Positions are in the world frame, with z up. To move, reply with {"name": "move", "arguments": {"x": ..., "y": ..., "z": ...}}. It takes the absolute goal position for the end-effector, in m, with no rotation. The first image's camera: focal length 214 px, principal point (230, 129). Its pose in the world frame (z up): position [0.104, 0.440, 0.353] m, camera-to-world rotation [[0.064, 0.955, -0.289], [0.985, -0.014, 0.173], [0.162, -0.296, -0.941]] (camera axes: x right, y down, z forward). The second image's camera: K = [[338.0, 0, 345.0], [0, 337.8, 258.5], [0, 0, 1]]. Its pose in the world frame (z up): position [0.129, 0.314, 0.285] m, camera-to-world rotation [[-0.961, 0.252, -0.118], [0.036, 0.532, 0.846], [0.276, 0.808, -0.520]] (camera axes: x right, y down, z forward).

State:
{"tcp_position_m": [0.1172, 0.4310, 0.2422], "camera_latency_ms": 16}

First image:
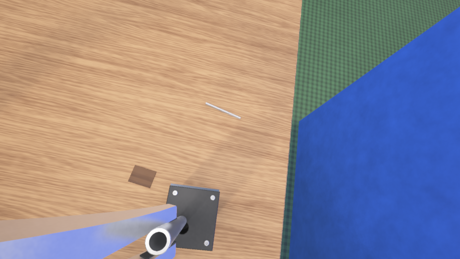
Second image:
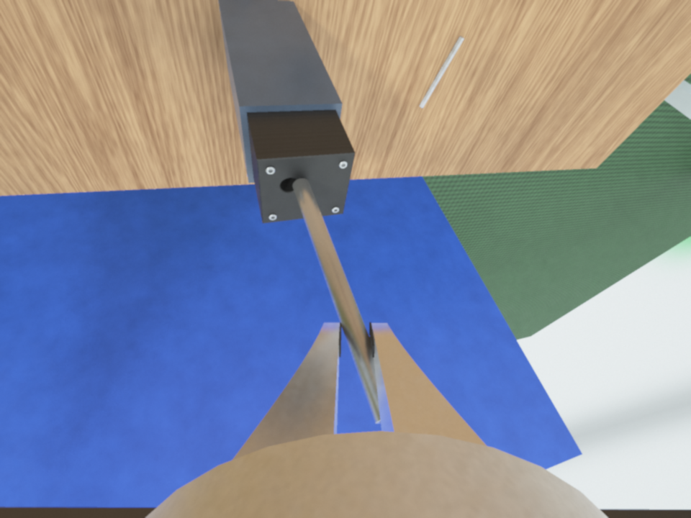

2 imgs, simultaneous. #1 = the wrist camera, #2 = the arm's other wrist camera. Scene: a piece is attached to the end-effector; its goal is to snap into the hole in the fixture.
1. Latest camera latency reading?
16 ms

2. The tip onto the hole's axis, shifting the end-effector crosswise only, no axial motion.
{"name": "move", "arguments": {"x": 0.1224, "y": 0.4319, "z": 0.2422}}
